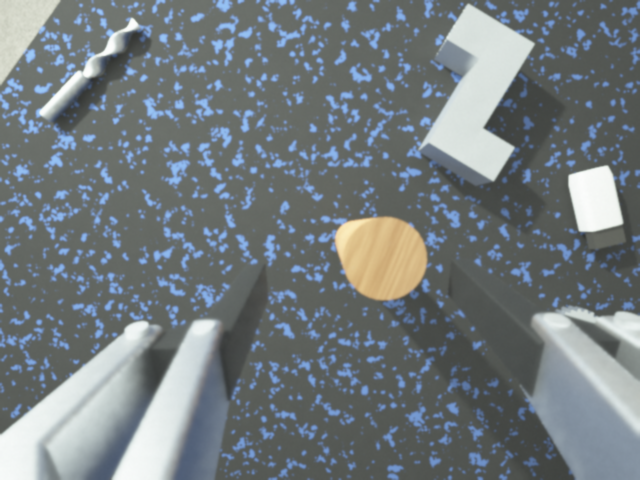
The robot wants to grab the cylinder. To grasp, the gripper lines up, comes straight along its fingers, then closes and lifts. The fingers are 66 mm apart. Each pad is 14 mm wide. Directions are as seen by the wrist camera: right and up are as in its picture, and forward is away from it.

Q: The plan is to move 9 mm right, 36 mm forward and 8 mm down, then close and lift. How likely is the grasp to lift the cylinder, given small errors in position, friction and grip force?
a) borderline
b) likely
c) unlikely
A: c
